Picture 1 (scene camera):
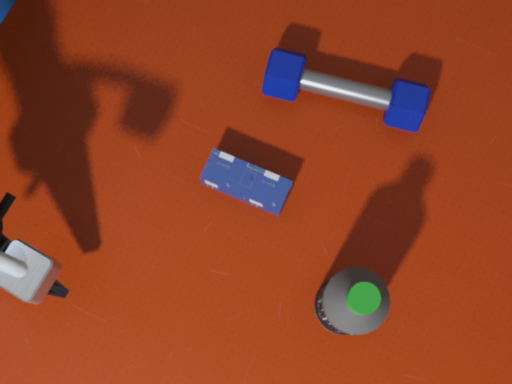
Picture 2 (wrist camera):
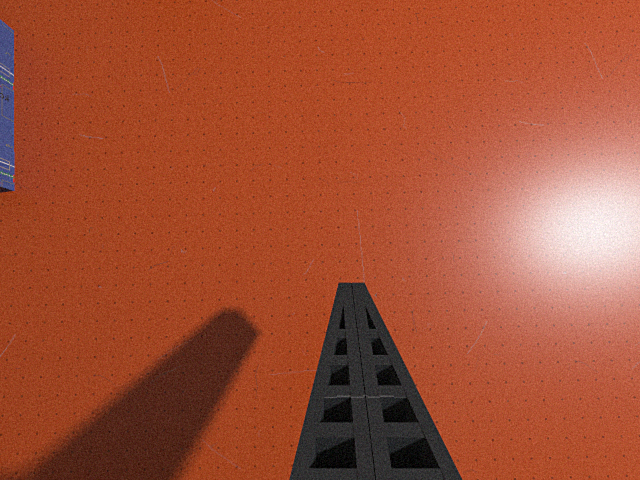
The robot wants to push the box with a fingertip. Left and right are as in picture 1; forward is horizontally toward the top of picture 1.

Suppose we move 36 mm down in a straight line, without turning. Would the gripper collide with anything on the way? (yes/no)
no
